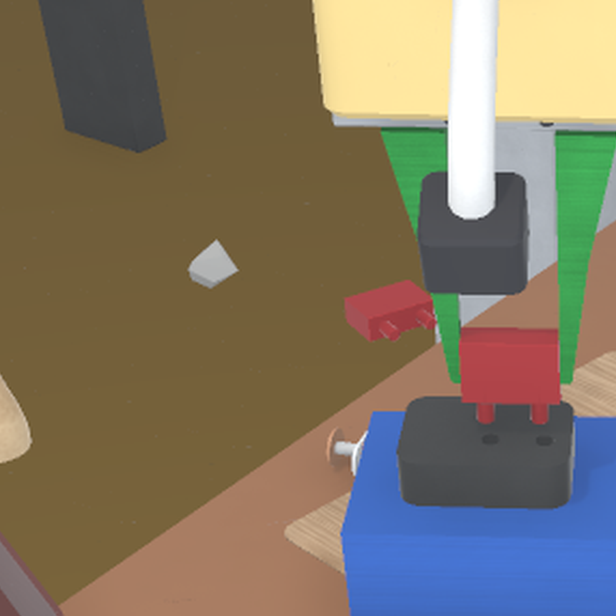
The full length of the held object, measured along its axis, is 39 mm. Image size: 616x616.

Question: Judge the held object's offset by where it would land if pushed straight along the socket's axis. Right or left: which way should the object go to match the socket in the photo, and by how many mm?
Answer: Right, 2 mm

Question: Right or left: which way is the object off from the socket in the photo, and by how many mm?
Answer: Left, 2 mm

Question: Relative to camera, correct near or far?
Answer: Near
